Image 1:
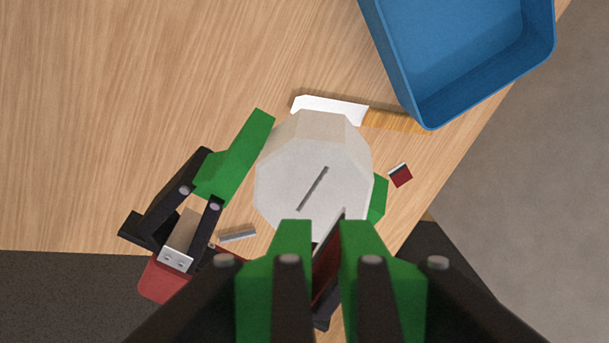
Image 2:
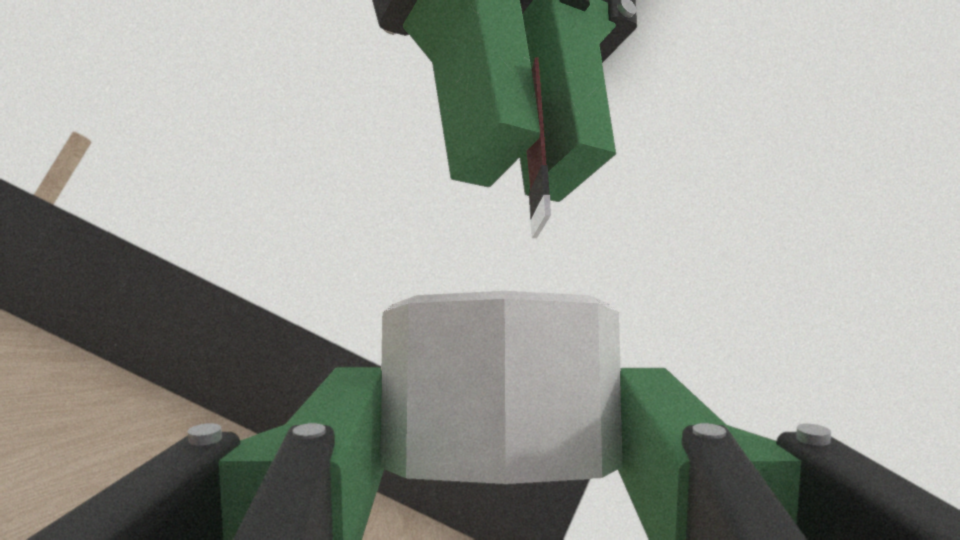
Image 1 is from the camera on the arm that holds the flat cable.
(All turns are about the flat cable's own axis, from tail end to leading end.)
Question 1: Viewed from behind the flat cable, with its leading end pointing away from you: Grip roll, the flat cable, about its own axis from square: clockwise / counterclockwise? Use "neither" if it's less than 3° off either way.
clockwise
